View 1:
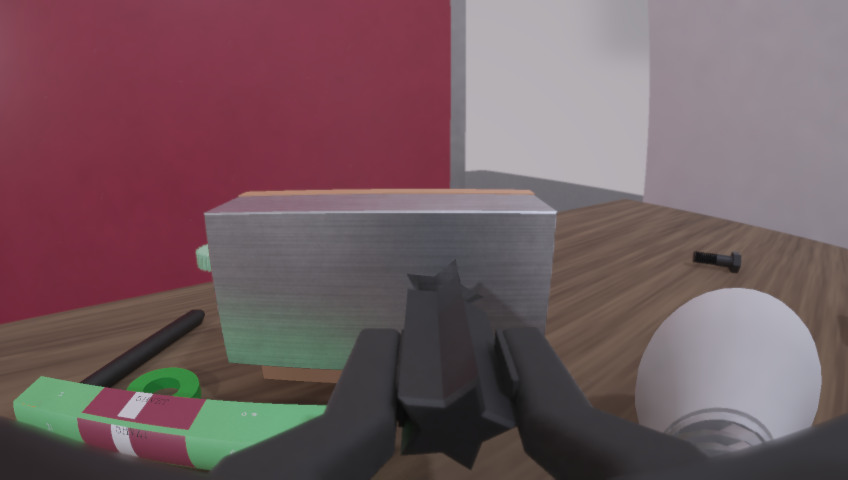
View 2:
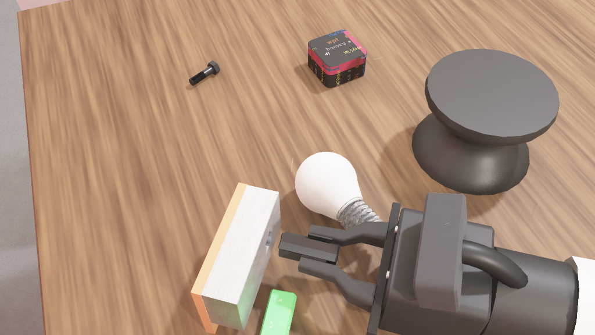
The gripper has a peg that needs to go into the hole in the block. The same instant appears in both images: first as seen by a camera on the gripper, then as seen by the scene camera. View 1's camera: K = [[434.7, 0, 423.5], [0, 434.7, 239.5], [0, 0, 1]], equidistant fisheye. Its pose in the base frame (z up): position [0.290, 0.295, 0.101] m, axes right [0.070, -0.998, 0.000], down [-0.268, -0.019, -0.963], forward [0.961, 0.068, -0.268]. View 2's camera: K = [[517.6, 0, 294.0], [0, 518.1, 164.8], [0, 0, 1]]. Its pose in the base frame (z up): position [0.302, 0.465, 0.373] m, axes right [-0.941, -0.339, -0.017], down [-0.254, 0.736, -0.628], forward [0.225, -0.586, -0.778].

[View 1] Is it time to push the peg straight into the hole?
Yes. It's lined up and straight, so slide it straight in.
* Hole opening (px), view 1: [441, 297]
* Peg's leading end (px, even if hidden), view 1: [443, 311]
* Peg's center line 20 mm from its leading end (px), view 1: [447, 357]
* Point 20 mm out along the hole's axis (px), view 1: [445, 336]
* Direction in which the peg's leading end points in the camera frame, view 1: [0.00, -0.27, 0.96]
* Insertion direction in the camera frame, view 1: [0.00, -0.27, 0.96]
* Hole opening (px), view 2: [269, 240]
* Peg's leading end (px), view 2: [280, 242]
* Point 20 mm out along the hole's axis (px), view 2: [296, 246]
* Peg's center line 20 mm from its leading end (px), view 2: [308, 249]
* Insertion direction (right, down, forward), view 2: [-0.96, -0.20, 0.18]
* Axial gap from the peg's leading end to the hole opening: 9 mm
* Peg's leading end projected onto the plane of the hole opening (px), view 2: [269, 239]
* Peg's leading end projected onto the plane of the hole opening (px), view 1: [441, 296]
